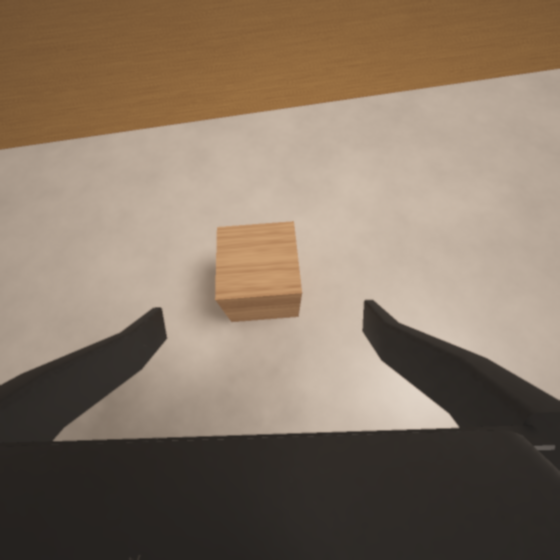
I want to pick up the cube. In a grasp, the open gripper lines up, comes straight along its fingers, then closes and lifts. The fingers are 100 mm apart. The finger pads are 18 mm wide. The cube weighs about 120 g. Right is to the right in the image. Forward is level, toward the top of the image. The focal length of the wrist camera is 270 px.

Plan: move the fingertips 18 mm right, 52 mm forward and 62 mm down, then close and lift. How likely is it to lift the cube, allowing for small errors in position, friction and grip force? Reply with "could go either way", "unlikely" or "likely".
unlikely

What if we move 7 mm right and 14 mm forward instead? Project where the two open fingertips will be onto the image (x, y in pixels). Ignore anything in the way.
(181, 297) and (372, 290)

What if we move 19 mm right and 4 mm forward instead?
(203, 314) and (399, 307)

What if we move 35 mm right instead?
(233, 323) and (432, 316)
